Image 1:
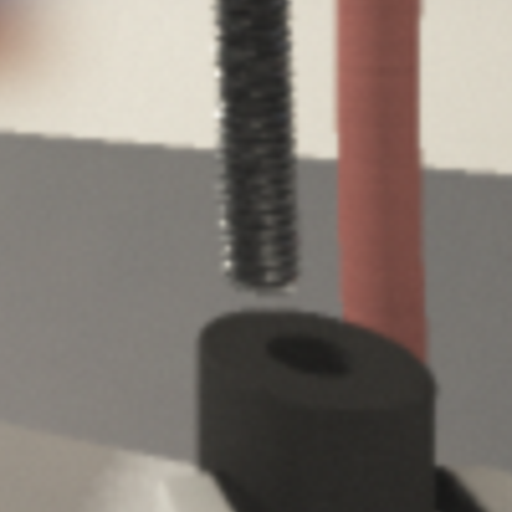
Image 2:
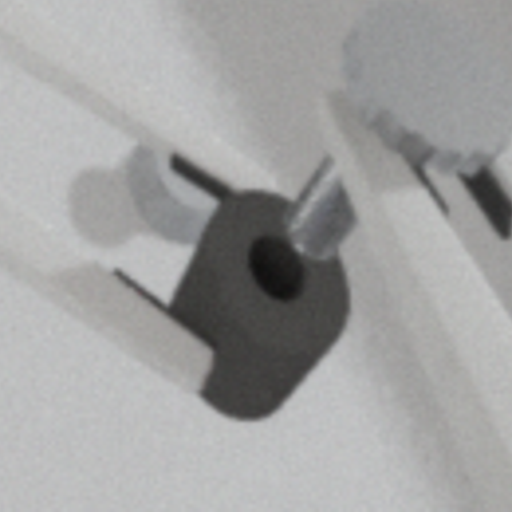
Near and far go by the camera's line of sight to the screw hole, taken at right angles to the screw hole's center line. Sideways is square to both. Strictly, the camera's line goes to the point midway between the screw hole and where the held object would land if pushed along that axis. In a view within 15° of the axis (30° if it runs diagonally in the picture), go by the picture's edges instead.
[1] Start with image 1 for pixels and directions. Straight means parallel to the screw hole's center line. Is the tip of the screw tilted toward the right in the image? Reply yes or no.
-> yes
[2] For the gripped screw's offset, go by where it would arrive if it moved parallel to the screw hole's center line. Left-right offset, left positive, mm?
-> 5 mm
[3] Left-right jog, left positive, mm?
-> -5 mm
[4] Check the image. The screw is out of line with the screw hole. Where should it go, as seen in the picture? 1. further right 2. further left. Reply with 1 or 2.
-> 1
